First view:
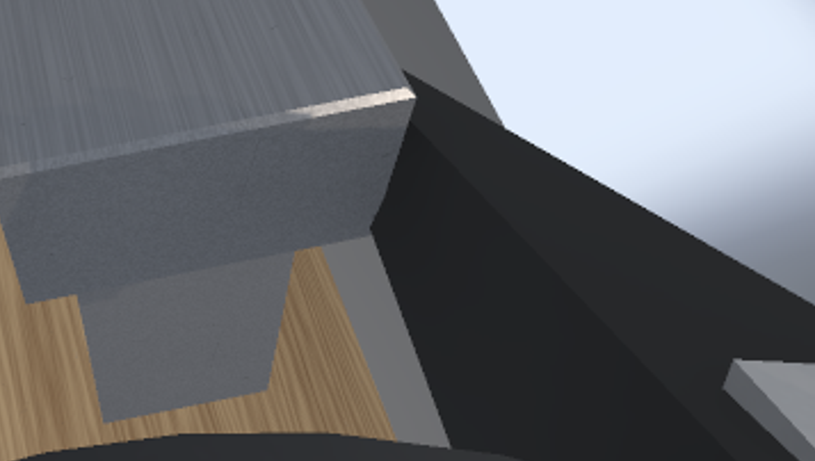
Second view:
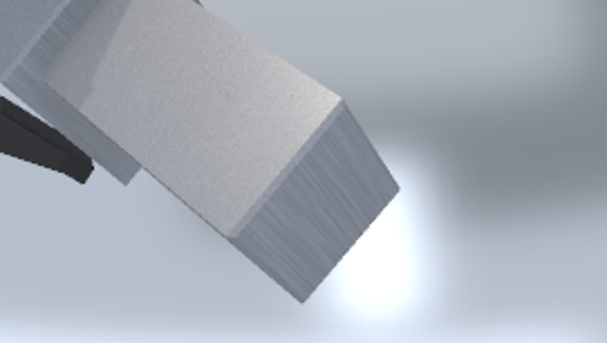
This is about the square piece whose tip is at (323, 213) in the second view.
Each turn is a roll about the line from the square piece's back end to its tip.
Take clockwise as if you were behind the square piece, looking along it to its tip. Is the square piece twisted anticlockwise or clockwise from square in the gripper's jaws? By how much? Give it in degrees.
13° anticlockwise
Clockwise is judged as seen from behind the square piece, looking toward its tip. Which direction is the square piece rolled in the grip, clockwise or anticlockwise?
anticlockwise
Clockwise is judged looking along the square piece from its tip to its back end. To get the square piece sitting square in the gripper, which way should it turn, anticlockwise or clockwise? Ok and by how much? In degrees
13° anticlockwise
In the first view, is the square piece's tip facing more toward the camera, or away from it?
away
